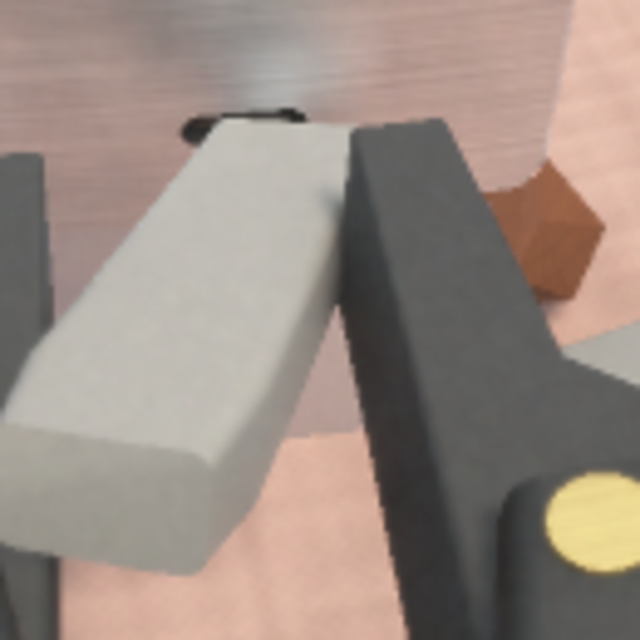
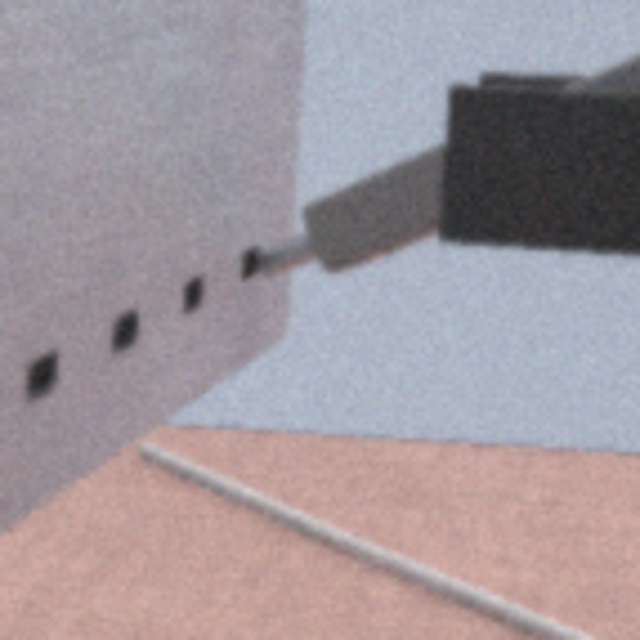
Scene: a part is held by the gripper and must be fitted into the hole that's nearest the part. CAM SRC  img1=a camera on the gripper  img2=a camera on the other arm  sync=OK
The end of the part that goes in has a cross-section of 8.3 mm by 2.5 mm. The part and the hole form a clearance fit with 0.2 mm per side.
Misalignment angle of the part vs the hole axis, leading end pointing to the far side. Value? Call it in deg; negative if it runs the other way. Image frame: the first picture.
30

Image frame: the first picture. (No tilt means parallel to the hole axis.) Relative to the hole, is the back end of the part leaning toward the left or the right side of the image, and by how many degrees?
Toward the left side, 14 degrees

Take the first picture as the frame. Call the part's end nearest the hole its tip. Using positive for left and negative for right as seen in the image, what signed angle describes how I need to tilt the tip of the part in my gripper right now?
14°
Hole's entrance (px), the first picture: [243, 127]
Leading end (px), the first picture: [310, 139]
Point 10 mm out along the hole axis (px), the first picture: [262, 232]
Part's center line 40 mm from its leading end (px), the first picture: [159, 402]
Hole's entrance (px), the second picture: [250, 263]
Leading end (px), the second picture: [276, 261]
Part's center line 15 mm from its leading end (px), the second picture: [408, 203]
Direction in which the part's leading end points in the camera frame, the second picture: [-0.69, 0.28, 0.67]
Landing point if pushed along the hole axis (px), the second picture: [259, 260]
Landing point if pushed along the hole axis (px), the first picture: [306, 123]

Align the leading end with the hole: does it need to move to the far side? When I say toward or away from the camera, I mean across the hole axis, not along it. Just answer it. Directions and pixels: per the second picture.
No
